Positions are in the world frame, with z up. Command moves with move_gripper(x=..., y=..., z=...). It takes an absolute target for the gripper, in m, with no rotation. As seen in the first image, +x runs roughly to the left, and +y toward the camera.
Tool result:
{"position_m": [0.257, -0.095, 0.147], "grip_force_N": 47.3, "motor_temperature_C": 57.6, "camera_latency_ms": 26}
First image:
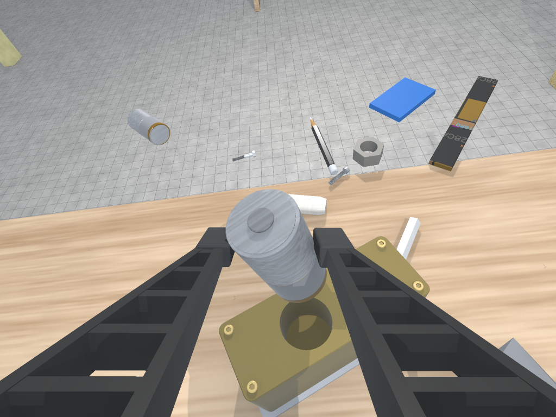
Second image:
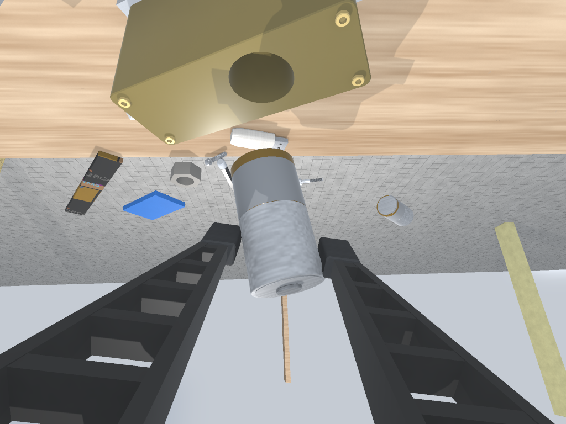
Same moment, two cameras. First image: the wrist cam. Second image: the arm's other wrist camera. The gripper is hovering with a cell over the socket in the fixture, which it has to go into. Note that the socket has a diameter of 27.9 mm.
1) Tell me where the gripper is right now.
[0.257, -0.095, 0.147]

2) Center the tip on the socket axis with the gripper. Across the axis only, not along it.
move_gripper(x=0.257, y=-0.085, z=0.147)
